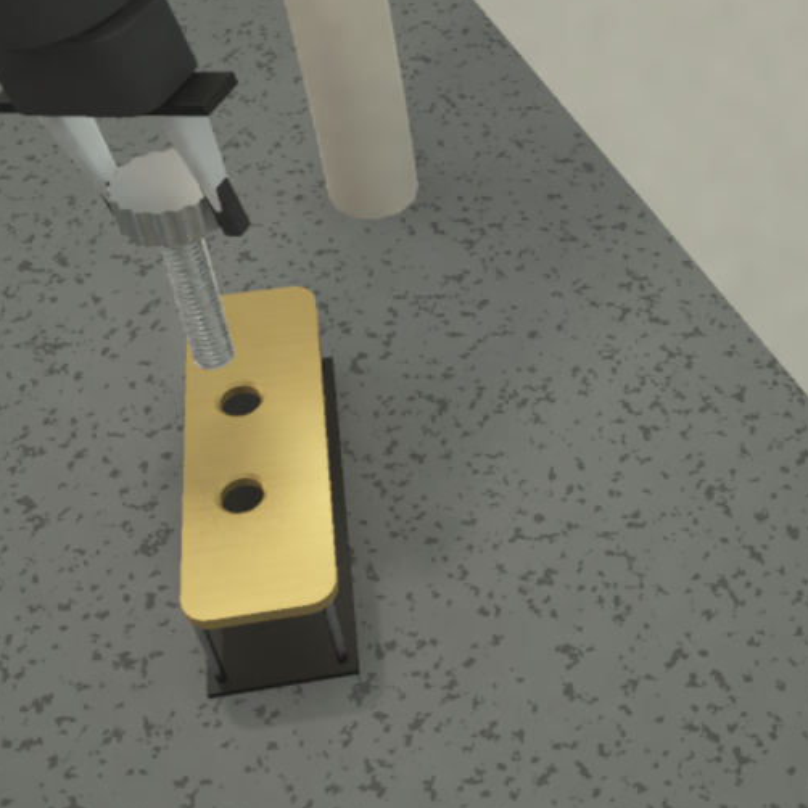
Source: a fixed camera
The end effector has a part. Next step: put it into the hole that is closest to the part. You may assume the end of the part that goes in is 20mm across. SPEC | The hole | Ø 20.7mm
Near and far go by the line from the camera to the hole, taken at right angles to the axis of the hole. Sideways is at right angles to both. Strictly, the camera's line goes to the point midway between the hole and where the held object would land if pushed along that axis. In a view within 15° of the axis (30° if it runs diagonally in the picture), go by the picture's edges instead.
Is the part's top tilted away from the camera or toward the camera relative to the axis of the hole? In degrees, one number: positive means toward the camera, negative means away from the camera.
-3
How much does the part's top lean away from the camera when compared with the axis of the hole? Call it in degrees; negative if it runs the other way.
3
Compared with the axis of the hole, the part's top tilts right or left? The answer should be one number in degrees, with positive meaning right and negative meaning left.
1
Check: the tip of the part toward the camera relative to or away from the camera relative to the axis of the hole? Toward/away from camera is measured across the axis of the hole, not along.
away
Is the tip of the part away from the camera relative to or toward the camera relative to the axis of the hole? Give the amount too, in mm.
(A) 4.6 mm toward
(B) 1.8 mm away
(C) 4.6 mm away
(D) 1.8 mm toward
C
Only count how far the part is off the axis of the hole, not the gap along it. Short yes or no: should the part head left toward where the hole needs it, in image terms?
No
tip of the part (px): [214, 357]
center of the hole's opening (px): [239, 398]
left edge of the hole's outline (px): [219, 404]
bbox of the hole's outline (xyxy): [218, 383, 260, 413]
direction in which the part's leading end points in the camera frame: [0.00, 0.70, 0.71]
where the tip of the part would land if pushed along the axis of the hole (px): [226, 395]
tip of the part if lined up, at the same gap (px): [228, 360]
